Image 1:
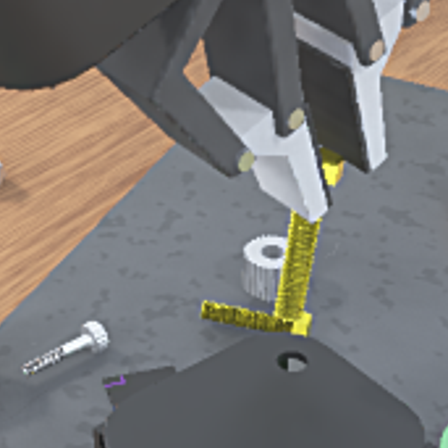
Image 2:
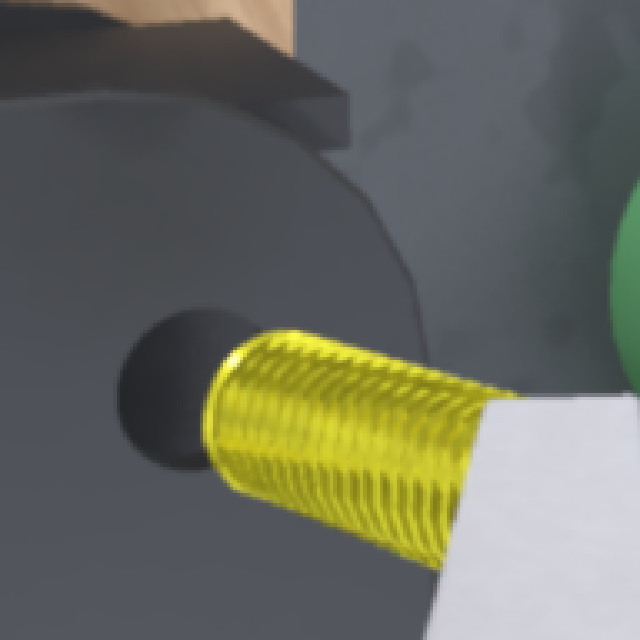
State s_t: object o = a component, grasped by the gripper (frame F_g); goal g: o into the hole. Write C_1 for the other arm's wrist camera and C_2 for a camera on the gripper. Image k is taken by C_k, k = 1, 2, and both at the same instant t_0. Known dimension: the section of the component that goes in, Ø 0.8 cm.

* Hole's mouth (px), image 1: (292, 361)
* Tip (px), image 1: (287, 315)
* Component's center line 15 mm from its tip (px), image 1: (297, 263)
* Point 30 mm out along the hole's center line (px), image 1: (298, 271)
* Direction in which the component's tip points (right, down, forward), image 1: [-0.18, 0.83, 0.53]
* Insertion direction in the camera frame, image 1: [-0.07, 0.69, 0.72]
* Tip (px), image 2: (274, 411)
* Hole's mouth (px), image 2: (198, 389)
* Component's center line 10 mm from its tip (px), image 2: (385, 450)
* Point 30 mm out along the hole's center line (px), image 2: (380, 597)
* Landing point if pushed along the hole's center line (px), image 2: (198, 331)
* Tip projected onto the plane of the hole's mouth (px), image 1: (285, 355)

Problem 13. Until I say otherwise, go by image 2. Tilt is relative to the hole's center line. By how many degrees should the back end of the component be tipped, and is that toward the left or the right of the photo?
13°, toward the left.

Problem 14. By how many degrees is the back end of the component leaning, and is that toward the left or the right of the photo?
13°, toward the right.

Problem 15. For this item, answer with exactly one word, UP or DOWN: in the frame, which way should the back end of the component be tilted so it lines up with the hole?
DOWN

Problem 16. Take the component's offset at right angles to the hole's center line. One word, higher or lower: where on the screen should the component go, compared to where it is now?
lower

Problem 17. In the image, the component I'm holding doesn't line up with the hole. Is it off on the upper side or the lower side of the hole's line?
upper
